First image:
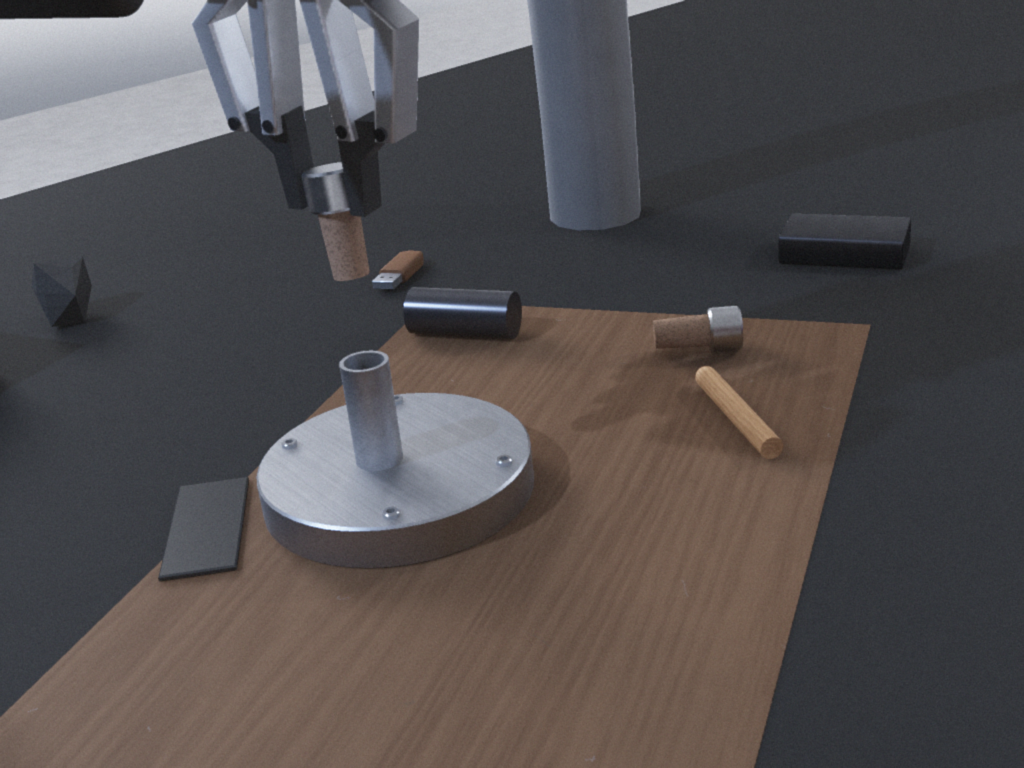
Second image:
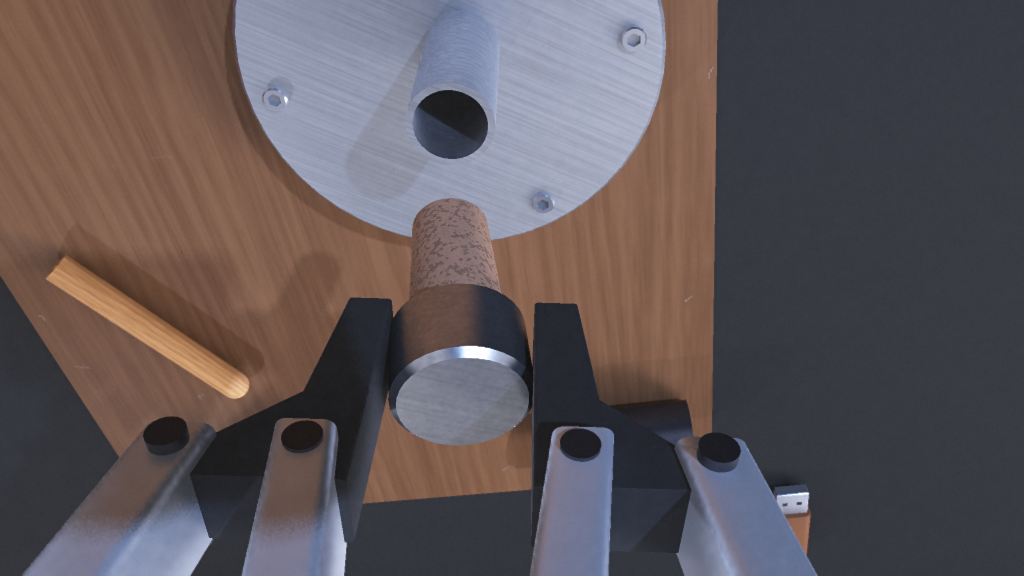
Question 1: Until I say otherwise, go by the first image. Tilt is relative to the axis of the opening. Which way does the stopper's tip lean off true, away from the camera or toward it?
Toward
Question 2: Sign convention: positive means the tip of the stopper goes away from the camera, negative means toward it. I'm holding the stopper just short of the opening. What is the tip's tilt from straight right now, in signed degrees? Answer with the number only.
-7
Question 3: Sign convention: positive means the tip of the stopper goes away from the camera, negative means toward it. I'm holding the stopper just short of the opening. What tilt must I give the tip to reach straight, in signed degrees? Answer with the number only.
7
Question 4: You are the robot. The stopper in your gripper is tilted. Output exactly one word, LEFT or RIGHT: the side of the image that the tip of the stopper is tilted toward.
RIGHT
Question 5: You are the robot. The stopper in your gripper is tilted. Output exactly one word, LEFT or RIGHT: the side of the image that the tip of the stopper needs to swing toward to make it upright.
LEFT
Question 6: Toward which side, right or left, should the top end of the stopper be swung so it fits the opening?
right
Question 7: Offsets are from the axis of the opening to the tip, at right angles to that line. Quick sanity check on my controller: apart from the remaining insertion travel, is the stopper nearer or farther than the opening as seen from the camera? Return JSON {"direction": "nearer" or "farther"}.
{"direction": "farther"}
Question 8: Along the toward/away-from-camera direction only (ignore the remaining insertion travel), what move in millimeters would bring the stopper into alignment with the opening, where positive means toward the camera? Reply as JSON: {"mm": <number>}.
{"mm": 3.9}
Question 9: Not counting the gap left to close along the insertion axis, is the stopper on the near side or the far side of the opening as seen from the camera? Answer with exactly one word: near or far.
far
